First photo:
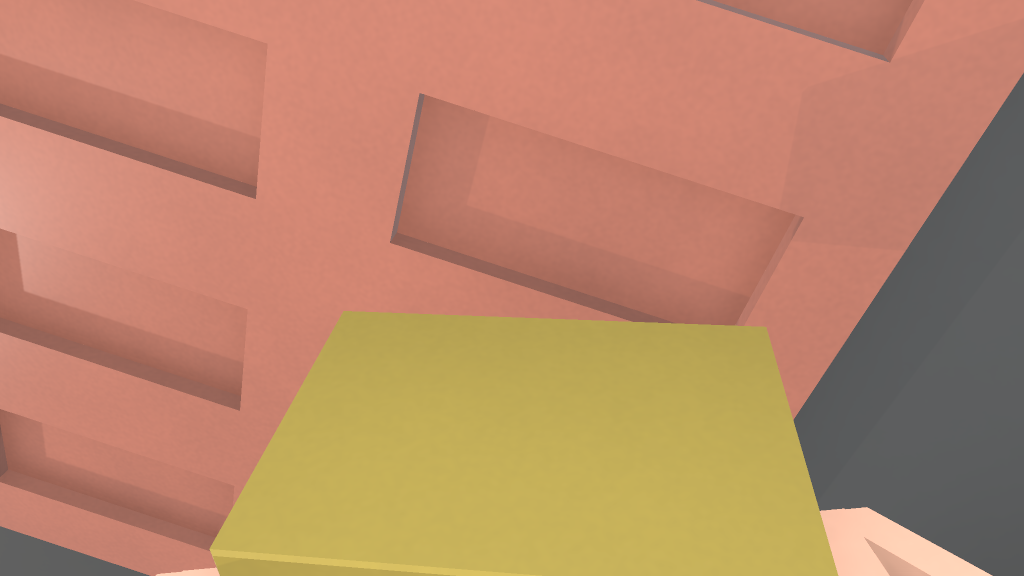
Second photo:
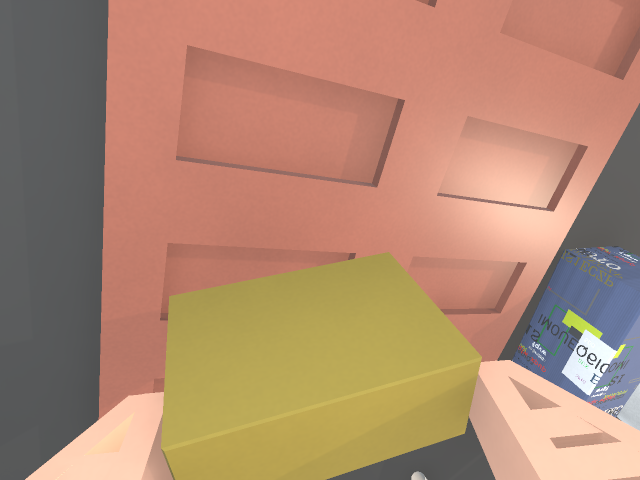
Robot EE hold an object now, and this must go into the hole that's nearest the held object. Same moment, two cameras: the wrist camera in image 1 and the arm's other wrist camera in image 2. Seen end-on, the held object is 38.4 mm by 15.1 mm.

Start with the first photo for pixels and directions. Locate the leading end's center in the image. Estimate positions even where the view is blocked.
(548, 381)
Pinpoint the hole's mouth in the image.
(583, 230)
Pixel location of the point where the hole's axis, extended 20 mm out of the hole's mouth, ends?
(562, 333)
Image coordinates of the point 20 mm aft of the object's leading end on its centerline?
(526, 555)
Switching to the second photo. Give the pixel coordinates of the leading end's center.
(289, 306)
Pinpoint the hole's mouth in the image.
(263, 285)
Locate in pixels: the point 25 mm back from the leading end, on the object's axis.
(332, 423)
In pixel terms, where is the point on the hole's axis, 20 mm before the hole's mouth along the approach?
(287, 345)
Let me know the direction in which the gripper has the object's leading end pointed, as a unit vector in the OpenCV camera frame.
[-0.29, -0.46, 0.84]
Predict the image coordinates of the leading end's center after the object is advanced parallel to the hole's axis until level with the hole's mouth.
(266, 256)
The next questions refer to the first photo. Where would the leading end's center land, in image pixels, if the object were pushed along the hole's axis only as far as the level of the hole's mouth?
(569, 285)
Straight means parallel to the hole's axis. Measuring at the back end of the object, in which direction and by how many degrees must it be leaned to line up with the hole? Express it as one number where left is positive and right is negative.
+3°
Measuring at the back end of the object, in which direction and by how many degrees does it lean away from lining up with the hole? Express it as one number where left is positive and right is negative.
-3°
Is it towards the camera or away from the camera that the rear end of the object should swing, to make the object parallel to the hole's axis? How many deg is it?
0°
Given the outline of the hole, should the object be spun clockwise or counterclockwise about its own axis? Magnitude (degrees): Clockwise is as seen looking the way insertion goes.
clockwise, 17°
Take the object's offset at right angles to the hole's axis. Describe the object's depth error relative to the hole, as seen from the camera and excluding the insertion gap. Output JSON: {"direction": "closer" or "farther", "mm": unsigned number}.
{"direction": "farther", "mm": 7.4}
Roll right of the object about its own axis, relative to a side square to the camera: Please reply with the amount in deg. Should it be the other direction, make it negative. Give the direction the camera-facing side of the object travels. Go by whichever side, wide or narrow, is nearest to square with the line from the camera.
-6
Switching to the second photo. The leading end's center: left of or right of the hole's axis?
right
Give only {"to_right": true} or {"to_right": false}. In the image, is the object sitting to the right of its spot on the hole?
{"to_right": true}
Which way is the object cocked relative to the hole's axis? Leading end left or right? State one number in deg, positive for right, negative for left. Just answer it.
3
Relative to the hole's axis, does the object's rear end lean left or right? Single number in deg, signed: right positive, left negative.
-3
